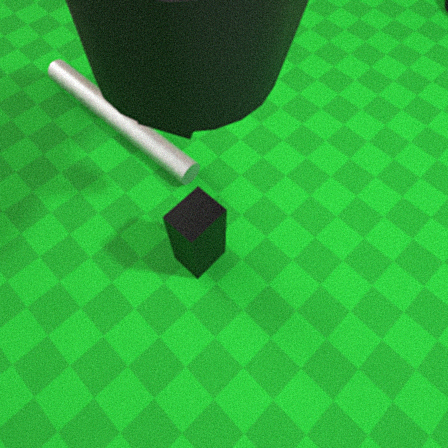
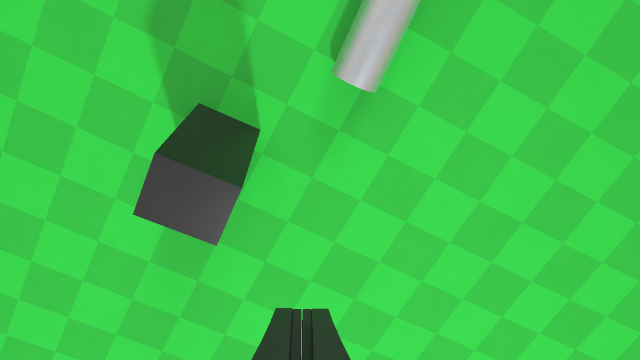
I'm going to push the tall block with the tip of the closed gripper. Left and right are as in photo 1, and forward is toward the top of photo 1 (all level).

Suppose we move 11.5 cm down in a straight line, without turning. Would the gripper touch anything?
Yes
